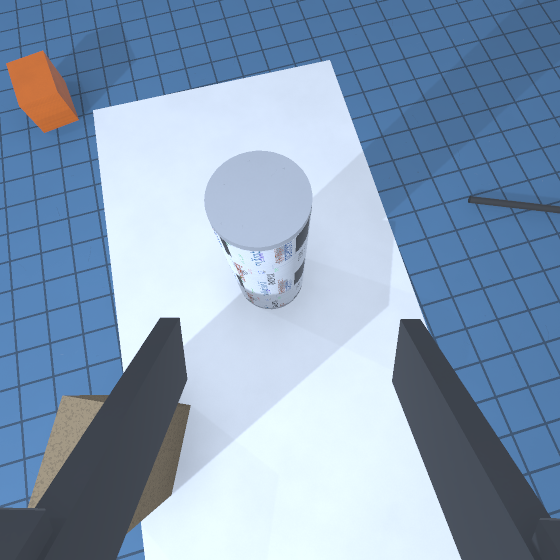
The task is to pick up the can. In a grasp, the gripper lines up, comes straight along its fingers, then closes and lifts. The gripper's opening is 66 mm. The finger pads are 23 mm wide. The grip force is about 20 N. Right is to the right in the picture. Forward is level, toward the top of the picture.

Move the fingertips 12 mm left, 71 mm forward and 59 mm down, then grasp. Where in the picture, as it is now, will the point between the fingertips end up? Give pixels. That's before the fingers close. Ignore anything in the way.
(265, 223)

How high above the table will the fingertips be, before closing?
118 mm

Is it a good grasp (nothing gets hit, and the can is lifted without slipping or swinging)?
Yes.

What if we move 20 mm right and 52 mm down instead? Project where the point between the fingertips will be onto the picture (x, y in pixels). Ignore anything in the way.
(333, 361)

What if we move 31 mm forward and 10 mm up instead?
(288, 242)

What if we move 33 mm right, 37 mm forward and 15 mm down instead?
(375, 254)

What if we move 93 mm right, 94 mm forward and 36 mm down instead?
(484, 156)
